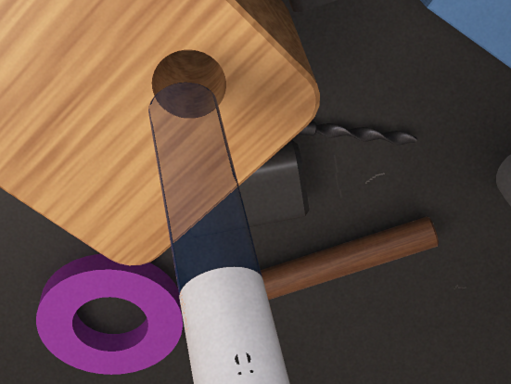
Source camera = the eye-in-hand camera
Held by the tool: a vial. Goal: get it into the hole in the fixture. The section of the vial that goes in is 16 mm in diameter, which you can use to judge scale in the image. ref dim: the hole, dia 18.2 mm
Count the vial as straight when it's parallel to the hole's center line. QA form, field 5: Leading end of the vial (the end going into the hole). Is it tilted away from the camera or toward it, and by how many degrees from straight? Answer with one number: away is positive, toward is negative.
-17.7°

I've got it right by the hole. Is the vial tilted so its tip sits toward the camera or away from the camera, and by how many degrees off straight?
Tip toward the camera, 17.7°

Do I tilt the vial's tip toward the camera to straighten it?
No.

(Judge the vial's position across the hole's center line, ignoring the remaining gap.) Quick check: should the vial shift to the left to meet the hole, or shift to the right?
It should shift to the right.

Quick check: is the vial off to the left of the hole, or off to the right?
It's off to the left.

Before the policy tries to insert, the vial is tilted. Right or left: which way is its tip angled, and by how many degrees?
Left, 8.2 degrees
